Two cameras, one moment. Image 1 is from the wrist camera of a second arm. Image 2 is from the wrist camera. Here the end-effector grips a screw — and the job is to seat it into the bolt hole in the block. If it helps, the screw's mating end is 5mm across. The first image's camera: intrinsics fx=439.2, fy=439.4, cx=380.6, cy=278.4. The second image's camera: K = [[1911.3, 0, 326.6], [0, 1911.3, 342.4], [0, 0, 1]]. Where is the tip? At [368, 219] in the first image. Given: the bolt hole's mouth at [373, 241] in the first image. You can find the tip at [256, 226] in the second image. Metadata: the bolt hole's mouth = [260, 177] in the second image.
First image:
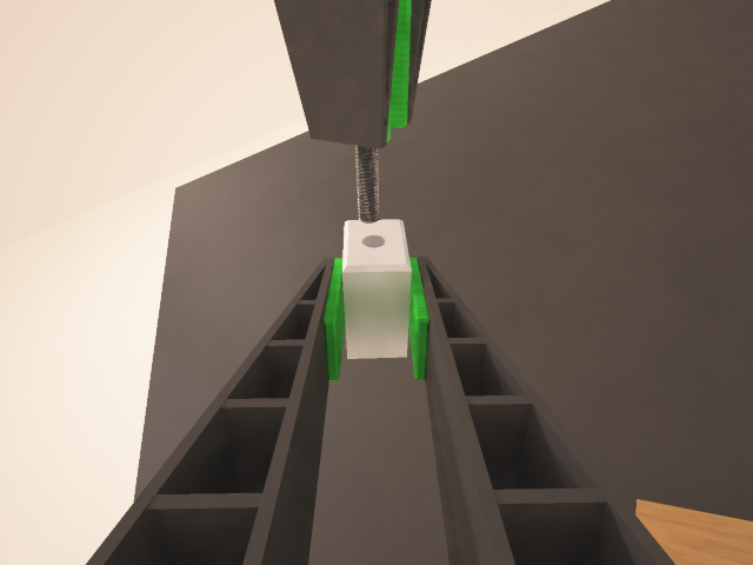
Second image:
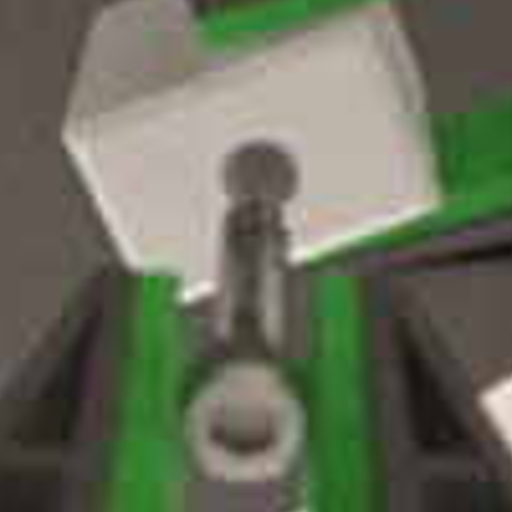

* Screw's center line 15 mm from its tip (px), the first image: [366, 157]
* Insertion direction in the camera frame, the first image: [0.00, 0.81, 0.59]
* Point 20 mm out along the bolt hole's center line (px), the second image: [254, 300]
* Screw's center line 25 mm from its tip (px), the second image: [245, 410]
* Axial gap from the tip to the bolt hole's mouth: 5.8 mm
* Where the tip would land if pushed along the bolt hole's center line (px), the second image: [257, 194]
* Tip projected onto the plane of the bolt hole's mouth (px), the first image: [369, 240]
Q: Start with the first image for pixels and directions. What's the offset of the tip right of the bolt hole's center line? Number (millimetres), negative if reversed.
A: -1.1
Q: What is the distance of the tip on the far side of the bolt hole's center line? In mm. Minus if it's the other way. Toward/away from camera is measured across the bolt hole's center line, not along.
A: 0.6
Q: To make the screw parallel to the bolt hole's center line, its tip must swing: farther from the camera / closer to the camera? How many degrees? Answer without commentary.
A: Farther, 1°
